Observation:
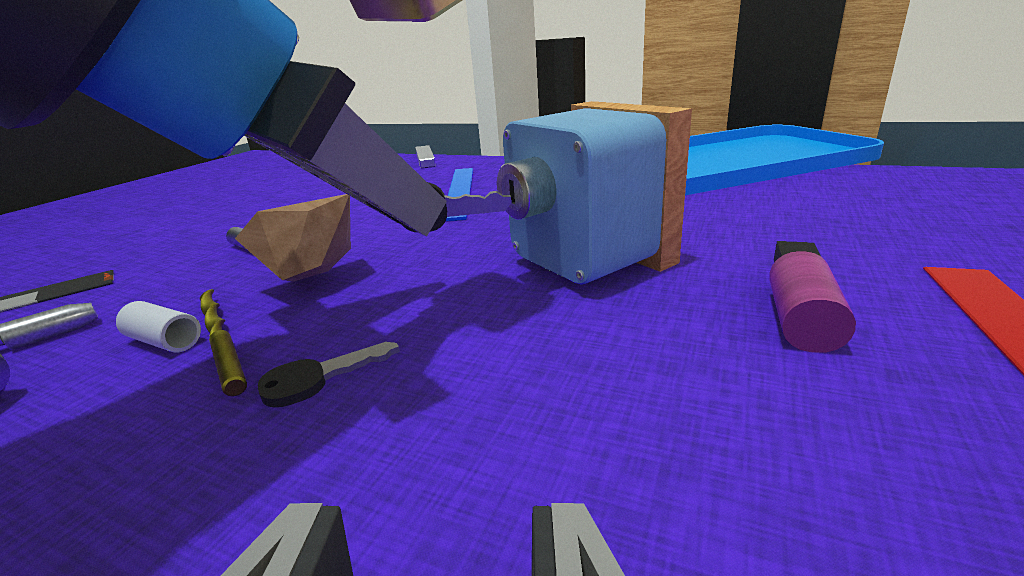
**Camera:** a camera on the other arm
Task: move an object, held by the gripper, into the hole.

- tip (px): (510, 198)
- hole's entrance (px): (512, 192)
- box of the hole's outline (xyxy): [508, 179, 515, 204]
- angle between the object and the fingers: 58.4°
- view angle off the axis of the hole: 57.3°

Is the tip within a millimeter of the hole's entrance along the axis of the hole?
yes
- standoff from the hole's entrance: 1 mm
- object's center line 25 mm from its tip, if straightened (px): (456, 214)
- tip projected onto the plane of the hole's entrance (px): (512, 198)

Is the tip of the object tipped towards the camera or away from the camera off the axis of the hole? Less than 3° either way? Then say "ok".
towards

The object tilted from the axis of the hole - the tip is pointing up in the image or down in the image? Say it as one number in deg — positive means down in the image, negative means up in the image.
9.4

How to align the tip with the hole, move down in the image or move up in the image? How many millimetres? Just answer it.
up, 3 mm
